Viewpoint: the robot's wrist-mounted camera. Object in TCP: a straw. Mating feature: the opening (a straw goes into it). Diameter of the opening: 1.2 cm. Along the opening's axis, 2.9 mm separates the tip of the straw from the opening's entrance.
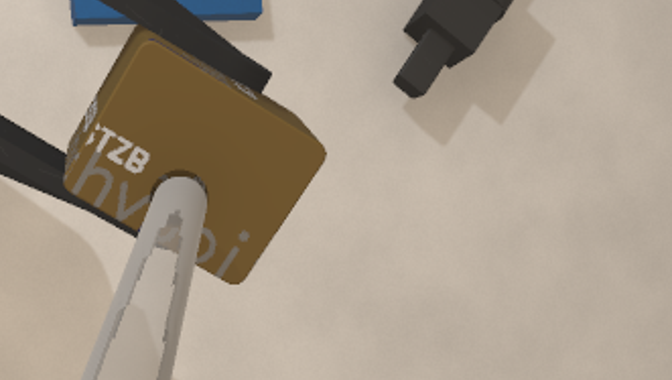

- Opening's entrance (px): (178, 199)
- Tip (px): (179, 203)
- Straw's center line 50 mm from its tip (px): (157, 277)
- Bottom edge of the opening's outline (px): (178, 228)
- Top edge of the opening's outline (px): (179, 169)
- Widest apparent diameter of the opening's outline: 60 px
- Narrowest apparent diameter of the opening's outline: 57 px
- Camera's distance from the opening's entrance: 23.2 cm
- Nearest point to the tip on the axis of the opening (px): (179, 202)
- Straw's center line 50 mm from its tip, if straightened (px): (200, 282)
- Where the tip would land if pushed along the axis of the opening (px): (179, 199)

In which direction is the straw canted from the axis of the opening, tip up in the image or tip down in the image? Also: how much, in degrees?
Down, 0.8°

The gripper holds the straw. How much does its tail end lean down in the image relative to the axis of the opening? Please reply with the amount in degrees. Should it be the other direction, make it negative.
-0.8

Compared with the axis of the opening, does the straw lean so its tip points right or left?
Right
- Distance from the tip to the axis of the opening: 0 mm
